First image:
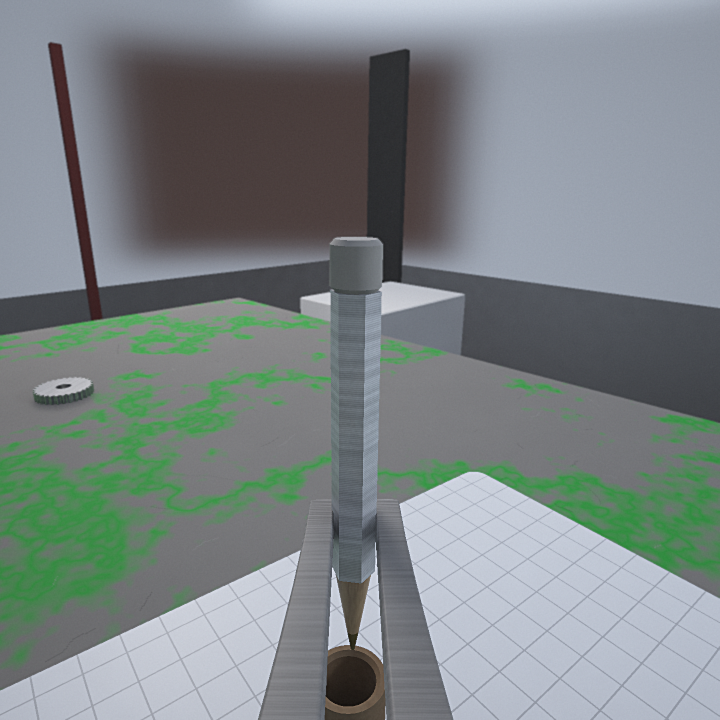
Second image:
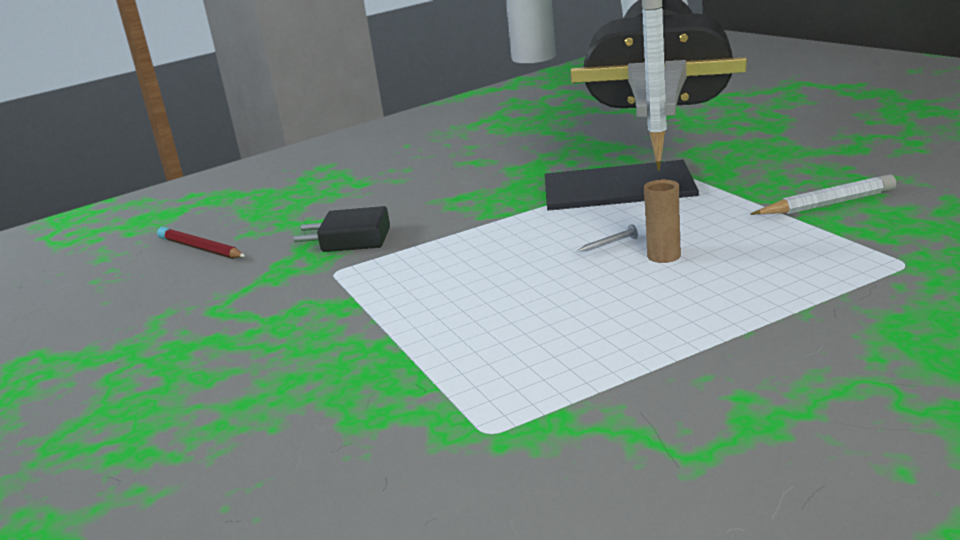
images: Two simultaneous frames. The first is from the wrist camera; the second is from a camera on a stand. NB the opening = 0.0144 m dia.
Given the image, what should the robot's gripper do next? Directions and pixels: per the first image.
It's lined up and straight, so push it straight in.
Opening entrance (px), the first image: x=348, y=676
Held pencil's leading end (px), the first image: x=352, y=648
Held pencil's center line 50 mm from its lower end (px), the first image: x=354, y=472
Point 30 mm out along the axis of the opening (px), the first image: x=349, y=582
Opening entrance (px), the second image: x=661, y=185
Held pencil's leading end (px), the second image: x=658, y=170
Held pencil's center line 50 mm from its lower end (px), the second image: x=655, y=84
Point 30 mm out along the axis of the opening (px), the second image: x=659, y=135
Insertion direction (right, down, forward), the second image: [0.12, 0.90, 0.43]
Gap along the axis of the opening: 0.0095 m
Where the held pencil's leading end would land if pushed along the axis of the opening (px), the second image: x=659, y=185
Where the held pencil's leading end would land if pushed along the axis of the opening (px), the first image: x=352, y=676
